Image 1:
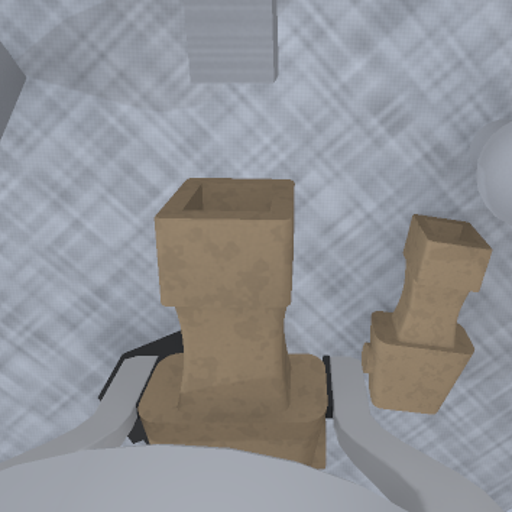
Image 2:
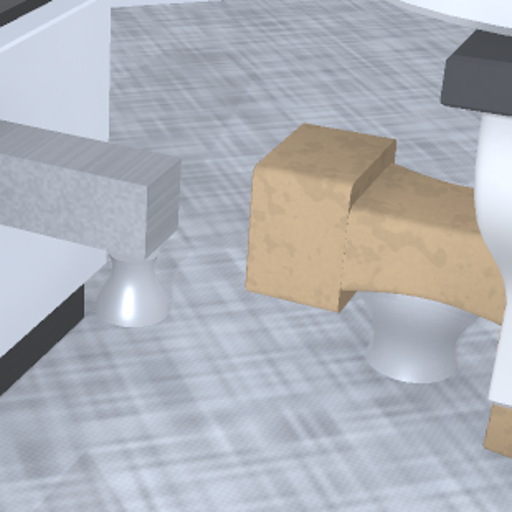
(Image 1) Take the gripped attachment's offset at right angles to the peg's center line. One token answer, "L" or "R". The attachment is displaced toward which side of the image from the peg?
L

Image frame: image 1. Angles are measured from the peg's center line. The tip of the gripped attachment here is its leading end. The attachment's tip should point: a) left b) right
a

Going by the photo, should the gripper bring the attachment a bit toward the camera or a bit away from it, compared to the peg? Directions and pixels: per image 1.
A bit away from the camera, 6 mm.

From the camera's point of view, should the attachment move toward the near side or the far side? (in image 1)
Toward the far side.
